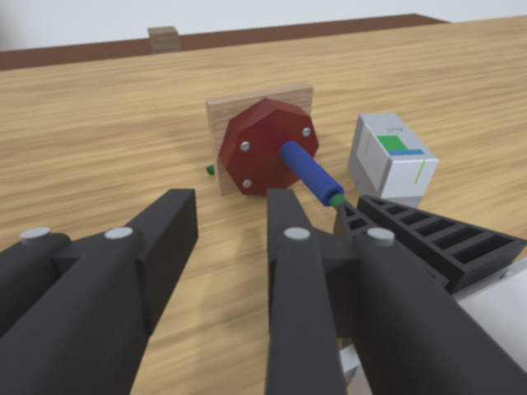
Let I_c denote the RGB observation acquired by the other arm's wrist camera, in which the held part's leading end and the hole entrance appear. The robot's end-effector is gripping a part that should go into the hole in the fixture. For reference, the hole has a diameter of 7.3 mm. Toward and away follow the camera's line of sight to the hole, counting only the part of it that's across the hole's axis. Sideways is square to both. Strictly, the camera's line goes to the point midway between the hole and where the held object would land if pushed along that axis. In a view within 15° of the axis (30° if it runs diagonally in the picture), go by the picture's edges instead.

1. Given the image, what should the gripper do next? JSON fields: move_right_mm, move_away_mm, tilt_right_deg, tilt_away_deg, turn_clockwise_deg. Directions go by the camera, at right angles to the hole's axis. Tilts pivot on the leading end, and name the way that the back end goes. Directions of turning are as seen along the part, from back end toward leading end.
{"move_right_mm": 0.0, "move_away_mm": 0.0, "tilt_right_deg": 0, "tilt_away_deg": 0, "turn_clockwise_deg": 0}
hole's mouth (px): (333, 196)
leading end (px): (336, 200)
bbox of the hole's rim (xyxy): [326, 190, 339, 202]
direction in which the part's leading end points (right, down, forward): [-0.41, -0.60, 0.69]
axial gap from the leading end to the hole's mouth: 2.5 mm
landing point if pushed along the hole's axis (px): (333, 196)
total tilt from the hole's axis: 0°
